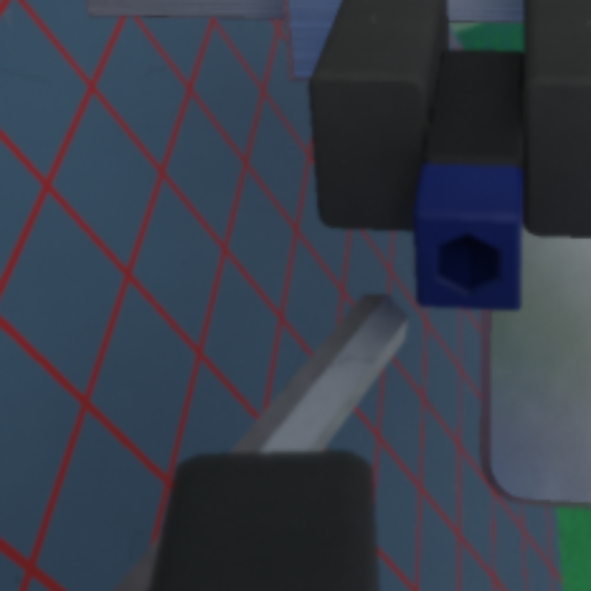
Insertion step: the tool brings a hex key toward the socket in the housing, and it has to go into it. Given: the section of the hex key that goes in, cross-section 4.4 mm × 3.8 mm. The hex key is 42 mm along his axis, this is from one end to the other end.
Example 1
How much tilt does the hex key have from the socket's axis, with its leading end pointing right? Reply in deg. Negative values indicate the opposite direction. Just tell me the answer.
21
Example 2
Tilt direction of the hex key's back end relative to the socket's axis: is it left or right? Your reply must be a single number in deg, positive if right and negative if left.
-21
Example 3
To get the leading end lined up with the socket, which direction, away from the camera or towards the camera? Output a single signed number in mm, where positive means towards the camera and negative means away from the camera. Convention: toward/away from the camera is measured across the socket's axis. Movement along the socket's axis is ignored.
5
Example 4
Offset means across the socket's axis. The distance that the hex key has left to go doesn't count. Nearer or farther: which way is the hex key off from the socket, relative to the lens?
Farther
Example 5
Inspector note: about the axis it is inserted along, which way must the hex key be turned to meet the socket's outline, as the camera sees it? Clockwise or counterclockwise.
counterclockwise
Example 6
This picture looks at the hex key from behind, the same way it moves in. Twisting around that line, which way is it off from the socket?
Clockwise.
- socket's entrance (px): (467,265)
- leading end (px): (385,314)
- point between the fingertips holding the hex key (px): (87,550)
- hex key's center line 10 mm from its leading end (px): (312,406)
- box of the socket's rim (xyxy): [437, 237, 497, 292]
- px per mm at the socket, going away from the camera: 11.3
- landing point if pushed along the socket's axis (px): (387,306)
